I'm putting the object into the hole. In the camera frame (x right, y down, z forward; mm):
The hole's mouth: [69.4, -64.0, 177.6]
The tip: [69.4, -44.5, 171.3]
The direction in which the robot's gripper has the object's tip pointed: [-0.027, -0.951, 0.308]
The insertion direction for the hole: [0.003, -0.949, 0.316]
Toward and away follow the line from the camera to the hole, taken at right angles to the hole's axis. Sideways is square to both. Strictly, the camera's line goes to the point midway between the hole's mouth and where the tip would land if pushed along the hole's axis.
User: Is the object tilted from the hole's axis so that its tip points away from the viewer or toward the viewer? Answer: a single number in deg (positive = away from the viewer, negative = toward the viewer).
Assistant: -1
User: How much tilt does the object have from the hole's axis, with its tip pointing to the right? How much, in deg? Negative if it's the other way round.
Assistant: -1
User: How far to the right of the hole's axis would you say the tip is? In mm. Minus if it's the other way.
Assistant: 0
